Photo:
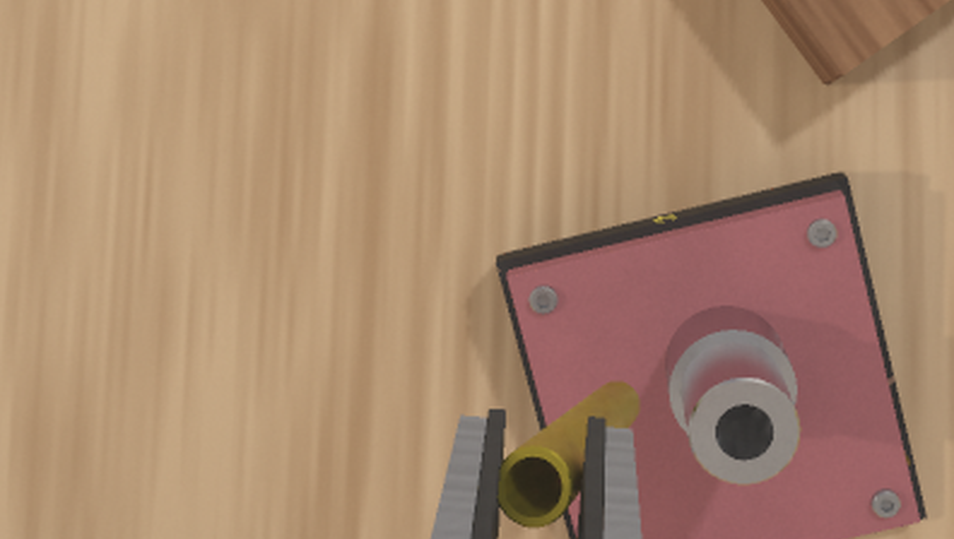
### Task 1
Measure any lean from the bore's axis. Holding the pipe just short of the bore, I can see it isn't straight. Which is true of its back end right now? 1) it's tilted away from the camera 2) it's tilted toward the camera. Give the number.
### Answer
2
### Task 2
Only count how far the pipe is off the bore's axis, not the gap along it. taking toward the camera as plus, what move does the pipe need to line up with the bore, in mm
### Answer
-8 mm
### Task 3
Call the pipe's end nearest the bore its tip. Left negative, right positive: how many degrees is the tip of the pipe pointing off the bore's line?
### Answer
3°
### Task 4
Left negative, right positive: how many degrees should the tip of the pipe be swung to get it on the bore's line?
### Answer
-3°
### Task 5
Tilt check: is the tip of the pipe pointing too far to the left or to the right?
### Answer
right
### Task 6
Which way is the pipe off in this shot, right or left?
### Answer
It's off to the left.
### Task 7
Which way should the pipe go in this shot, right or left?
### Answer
It should go right.
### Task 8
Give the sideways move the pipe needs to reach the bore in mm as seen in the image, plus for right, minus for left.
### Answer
+19 mm
